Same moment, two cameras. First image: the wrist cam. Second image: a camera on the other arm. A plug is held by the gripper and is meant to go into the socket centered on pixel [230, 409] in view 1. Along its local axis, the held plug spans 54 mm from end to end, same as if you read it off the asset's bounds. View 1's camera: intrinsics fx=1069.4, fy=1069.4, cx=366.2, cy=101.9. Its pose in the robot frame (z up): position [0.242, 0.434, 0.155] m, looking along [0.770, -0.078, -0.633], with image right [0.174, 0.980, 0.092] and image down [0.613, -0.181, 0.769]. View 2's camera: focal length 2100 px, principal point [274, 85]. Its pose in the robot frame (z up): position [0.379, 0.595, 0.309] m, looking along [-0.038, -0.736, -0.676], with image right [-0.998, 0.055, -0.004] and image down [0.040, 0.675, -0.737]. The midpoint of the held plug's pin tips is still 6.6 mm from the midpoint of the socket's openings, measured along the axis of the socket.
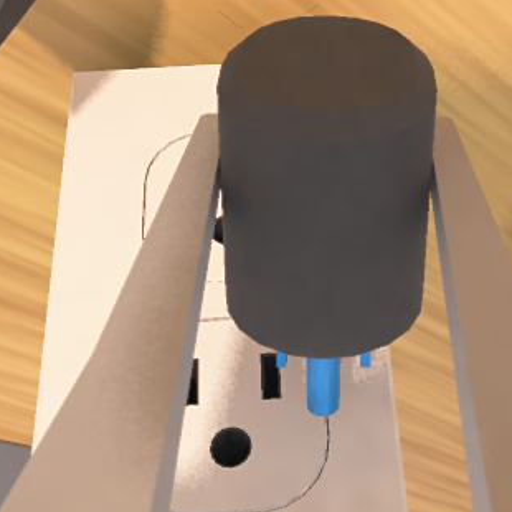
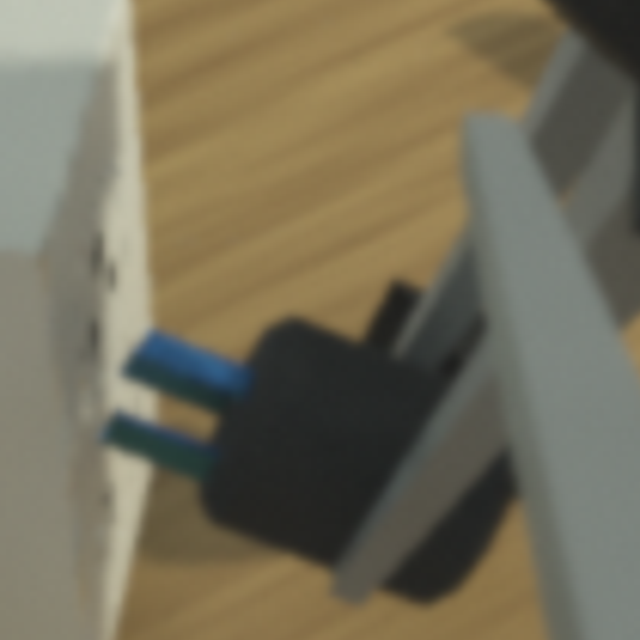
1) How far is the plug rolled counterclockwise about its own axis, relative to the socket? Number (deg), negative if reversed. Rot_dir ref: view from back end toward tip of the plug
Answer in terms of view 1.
-4
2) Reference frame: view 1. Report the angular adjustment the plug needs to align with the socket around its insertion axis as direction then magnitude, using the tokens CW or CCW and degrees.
CCW 4
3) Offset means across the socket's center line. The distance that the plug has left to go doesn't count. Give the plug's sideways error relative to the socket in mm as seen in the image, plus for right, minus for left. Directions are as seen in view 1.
+15 mm
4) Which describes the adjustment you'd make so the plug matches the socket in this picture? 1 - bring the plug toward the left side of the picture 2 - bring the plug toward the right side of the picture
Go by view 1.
1
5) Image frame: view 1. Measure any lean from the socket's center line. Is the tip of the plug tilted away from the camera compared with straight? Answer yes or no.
no
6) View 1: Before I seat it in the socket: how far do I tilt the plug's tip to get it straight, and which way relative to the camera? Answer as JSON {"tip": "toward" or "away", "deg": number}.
{"tip": "away", "deg": 21}
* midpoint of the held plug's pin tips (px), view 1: [323, 378]
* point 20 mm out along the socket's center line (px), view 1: [218, 350]
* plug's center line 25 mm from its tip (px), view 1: [325, 243]
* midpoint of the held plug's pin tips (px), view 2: [128, 369]
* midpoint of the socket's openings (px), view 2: [101, 282]
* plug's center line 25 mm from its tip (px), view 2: [294, 435]
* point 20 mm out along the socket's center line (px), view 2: [240, 296]
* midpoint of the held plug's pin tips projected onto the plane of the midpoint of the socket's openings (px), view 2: [81, 364]
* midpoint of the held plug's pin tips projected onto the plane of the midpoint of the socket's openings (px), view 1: [324, 397]
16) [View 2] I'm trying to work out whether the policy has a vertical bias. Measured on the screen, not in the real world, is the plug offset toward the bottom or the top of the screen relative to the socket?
Bottom
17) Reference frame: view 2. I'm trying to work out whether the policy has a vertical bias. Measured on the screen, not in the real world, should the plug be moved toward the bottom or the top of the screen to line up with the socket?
Top
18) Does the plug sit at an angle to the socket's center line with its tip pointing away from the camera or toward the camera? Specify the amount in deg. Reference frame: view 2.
toward, 15°
